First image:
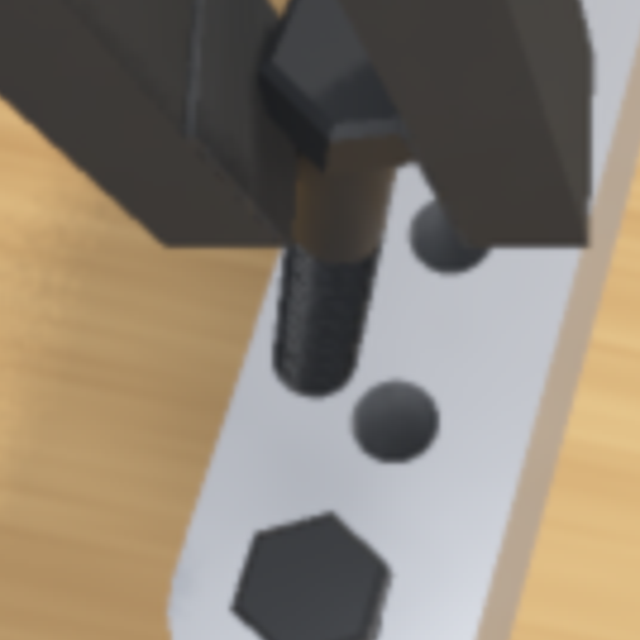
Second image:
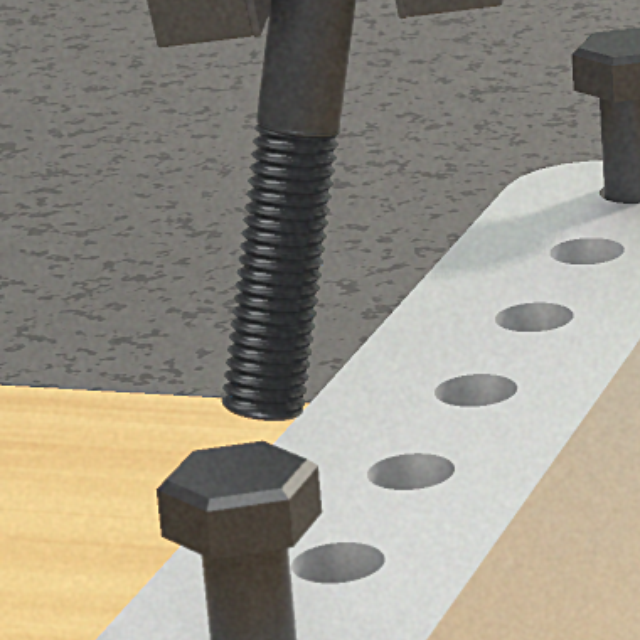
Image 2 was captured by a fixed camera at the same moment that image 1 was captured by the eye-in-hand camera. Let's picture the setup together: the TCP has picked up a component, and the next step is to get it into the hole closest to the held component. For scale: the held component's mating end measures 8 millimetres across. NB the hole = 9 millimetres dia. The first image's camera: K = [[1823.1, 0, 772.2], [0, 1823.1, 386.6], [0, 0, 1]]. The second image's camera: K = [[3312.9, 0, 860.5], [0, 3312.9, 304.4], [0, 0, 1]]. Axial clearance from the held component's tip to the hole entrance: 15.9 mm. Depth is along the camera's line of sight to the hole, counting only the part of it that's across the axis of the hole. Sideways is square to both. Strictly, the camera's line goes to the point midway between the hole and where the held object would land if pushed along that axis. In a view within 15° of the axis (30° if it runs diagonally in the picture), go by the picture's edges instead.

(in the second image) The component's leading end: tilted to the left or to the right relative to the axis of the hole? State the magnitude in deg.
12° left

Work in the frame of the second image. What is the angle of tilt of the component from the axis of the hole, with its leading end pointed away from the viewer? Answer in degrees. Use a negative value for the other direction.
-5

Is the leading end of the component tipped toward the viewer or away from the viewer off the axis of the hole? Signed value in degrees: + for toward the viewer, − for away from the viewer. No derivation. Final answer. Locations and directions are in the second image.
+5

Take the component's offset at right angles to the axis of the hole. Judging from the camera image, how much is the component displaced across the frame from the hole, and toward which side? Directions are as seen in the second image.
6 mm toward the left
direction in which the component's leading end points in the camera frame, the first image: [-0.28, 0.40, 0.87]
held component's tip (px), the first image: [314, 361]
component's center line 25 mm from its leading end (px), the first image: [334, 238]
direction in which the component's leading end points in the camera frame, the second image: [-0.16, 0.95, 0.25]
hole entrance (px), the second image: [338, 562]

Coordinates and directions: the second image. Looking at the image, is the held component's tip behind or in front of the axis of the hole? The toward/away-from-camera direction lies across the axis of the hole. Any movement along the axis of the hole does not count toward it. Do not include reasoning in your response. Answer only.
behind

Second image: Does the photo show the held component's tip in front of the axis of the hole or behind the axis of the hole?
behind
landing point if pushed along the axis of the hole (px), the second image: [276, 558]
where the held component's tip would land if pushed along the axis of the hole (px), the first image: [335, 408]
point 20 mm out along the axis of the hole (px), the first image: [375, 363]
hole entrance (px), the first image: [395, 421]
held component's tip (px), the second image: [262, 408]

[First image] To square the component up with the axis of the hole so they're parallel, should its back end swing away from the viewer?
no

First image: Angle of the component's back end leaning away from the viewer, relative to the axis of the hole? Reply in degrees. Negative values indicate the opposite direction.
+2
